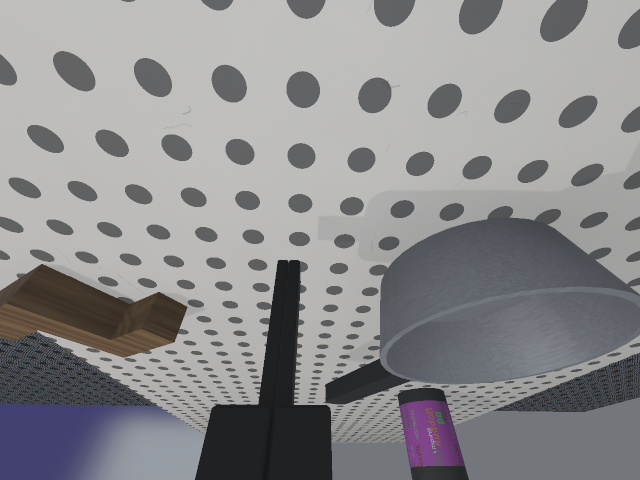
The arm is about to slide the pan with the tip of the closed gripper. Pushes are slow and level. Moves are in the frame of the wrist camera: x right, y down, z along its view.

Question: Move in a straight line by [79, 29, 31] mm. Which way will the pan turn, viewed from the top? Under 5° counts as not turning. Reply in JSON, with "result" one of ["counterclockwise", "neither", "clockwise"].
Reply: {"result": "neither"}

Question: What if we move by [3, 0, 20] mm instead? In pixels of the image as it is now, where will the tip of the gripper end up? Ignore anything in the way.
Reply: [299, 265]

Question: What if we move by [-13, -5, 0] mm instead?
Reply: [261, 259]

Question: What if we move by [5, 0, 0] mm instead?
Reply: [300, 270]
